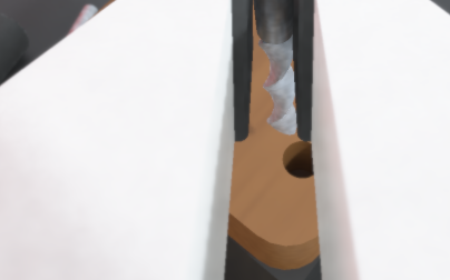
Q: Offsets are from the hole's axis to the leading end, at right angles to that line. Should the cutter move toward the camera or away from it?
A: toward
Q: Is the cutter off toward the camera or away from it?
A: away
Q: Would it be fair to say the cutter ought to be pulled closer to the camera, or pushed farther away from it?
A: pulled
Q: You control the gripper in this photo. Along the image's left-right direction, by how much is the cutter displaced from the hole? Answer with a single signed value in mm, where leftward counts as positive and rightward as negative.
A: +4.1 mm
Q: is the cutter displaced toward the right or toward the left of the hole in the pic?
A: toward the left
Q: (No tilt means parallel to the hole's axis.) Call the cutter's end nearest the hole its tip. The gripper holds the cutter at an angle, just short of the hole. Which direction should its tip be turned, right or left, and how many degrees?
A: Left, 2 degrees
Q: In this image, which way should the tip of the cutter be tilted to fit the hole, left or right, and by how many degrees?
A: Left, 2 degrees
